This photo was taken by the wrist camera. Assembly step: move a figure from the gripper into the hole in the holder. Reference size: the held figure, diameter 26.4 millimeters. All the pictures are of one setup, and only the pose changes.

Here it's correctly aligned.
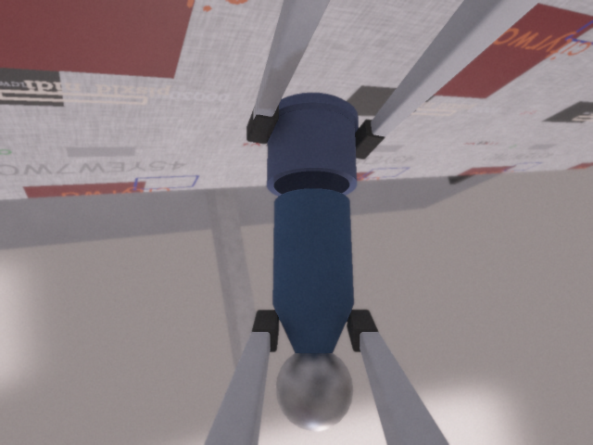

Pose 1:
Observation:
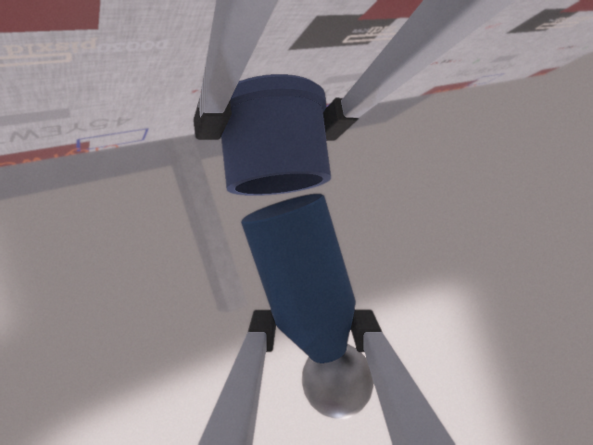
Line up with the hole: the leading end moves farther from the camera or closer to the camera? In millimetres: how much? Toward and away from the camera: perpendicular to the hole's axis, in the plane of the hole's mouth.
0 mm
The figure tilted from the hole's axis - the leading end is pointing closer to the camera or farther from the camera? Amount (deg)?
17° closer
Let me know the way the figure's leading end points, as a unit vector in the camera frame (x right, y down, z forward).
[-0.30, -0.94, -0.20]

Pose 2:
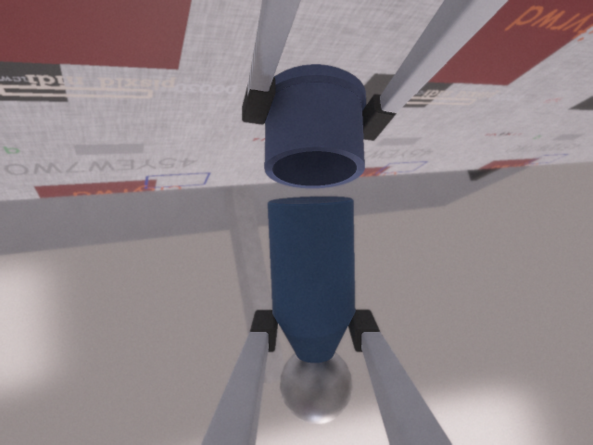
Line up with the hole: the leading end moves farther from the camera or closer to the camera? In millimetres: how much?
1 mm farther
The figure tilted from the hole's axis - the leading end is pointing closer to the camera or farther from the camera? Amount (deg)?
25° closer
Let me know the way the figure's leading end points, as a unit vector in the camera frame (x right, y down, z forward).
[-0.04, -0.99, -0.14]

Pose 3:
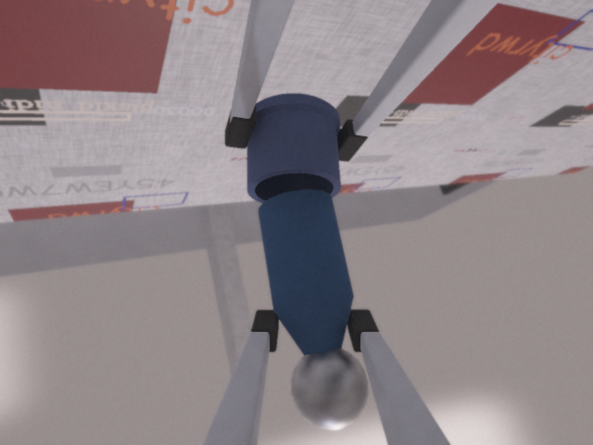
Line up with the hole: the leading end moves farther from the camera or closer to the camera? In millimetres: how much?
6 mm closer
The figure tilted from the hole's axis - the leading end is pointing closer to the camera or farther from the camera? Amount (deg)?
0°
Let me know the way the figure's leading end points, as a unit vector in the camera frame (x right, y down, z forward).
[-0.17, -0.93, 0.32]

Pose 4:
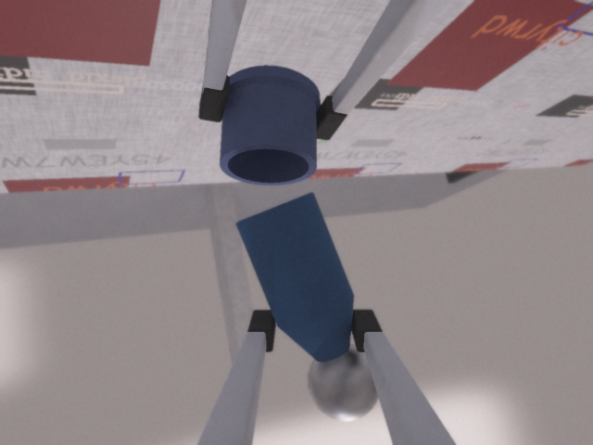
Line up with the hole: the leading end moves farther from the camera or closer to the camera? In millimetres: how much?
2 mm farther
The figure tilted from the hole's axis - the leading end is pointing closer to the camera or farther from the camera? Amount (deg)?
19° closer
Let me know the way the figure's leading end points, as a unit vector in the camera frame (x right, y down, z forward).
[-0.37, -0.93, -0.05]

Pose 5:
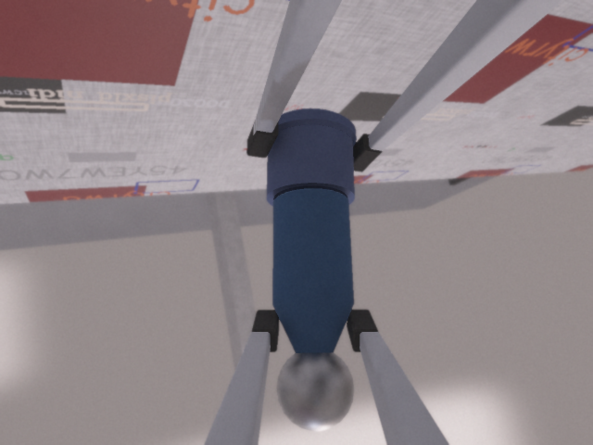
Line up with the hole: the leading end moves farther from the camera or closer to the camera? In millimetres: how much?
4 mm farther
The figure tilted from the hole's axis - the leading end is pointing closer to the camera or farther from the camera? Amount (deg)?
1° farther
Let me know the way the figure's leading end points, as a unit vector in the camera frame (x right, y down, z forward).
[-0.01, -0.95, 0.30]

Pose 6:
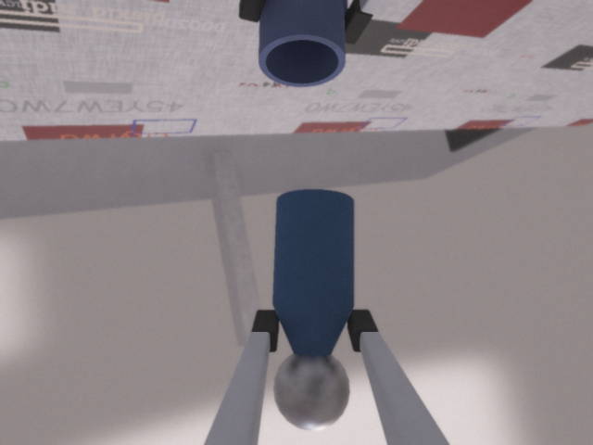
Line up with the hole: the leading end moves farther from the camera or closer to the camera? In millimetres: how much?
1 mm closer
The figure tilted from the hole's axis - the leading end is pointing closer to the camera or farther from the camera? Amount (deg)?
1° closer
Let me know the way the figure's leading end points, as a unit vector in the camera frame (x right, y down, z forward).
[0.03, -0.98, 0.21]

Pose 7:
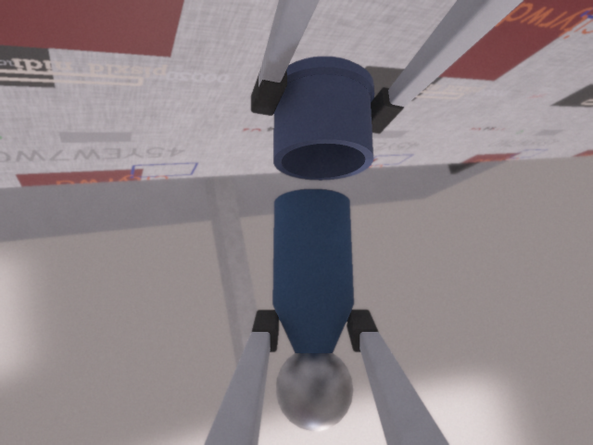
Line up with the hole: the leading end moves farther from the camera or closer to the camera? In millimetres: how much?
15 mm closer
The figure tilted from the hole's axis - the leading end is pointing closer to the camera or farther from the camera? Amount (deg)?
1° farther
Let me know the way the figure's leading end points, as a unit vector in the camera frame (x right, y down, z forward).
[0.00, -0.96, 0.29]
